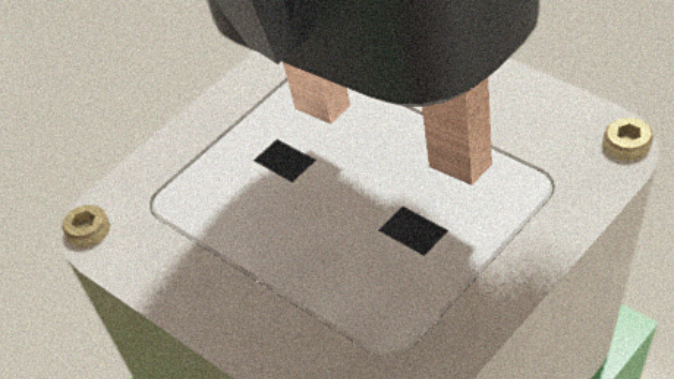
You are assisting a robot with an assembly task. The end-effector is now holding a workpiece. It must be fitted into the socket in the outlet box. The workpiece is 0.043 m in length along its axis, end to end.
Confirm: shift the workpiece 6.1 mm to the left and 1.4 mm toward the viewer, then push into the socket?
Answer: Not yet. Tilt the workpiece's back end 4 deg to the right and 3 deg toward the viewer, pivoting on its tip. Then make that move, and guide it straight in.
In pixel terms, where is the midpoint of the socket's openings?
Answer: [346, 194]
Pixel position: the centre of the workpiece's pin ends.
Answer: [388, 138]
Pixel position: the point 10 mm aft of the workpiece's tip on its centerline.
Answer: [377, 69]
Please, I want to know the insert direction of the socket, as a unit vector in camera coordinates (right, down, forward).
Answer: [0.11, 0.50, 0.86]
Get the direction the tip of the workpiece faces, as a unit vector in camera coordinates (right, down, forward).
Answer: [0.18, 0.53, 0.83]
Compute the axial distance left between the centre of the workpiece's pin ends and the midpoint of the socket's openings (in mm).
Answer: 7.1
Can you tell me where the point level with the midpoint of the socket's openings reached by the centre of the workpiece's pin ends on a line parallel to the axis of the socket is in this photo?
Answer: [392, 180]
